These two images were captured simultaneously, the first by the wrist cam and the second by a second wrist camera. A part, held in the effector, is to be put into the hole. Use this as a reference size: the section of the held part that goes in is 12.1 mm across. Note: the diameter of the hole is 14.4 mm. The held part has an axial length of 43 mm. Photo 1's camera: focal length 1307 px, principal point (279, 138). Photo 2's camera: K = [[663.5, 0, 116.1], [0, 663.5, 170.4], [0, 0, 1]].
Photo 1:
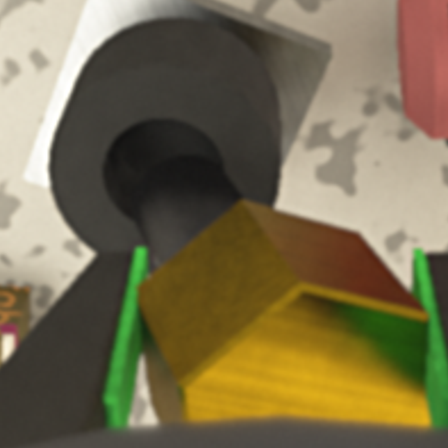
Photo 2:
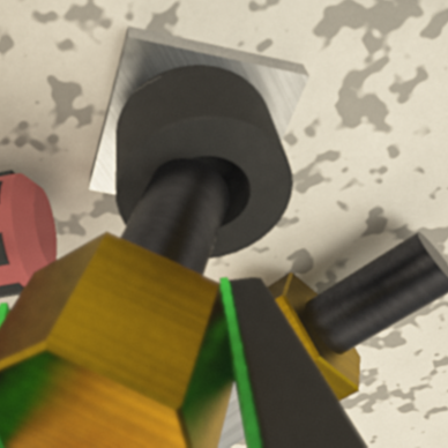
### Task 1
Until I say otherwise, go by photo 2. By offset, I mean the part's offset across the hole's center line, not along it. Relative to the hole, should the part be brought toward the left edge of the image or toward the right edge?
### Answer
It should be brought toward the right edge.
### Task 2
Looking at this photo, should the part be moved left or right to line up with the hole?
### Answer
It should be moved right.
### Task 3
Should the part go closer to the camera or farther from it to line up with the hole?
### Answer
Farther
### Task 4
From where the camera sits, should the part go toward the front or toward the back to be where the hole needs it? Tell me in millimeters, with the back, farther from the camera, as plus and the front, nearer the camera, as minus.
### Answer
+2.5 mm
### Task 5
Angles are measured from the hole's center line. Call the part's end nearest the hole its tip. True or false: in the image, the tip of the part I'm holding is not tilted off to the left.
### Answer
True
